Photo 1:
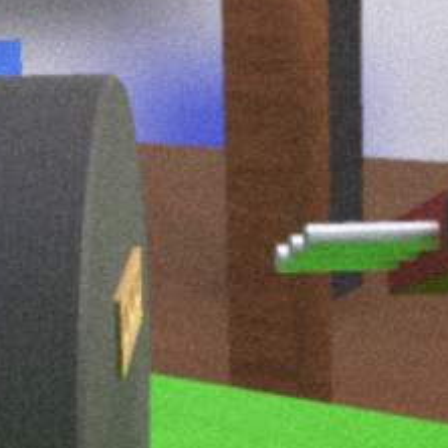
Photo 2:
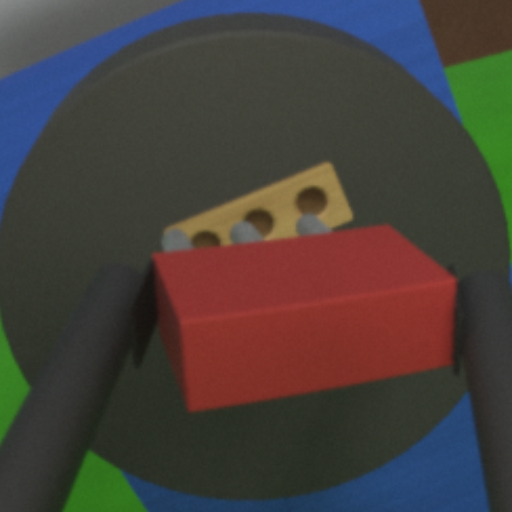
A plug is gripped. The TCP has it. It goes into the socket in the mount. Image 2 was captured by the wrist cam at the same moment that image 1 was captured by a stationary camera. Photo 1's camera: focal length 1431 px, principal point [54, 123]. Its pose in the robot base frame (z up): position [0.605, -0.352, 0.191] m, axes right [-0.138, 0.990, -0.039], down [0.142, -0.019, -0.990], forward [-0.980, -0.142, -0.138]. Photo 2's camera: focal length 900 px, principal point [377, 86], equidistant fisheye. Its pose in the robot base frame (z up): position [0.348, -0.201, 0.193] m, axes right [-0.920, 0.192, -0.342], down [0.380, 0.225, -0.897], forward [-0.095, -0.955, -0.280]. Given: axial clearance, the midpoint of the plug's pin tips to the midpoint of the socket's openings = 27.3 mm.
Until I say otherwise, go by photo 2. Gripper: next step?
Swing the plug's tail end 10.8° left, pivoting on its tip. Turn it 21.0° counterclockwise, as seen from its tail end. Move the plug 3 mm right and 10 mm farther from the camera. Then guide it straight in.
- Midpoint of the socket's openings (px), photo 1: [132, 308]
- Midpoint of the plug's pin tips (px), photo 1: [290, 249]
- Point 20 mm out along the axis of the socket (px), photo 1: [248, 308]
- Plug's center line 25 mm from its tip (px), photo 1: [435, 245]
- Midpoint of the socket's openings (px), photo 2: [258, 225]
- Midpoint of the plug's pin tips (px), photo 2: [242, 234]
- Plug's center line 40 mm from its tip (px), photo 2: [312, 328]
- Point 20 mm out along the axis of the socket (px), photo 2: [266, 265]
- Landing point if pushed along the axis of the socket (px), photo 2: [235, 182]
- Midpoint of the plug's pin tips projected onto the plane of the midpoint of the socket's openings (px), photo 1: [130, 250]
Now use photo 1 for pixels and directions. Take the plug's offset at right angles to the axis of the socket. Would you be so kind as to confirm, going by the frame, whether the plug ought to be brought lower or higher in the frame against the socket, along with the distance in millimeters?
Lower, 10 mm
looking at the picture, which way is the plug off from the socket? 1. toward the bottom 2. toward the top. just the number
2
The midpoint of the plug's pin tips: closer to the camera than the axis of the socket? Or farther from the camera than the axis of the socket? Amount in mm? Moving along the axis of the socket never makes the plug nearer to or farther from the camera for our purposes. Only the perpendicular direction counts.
Closer, 3 mm
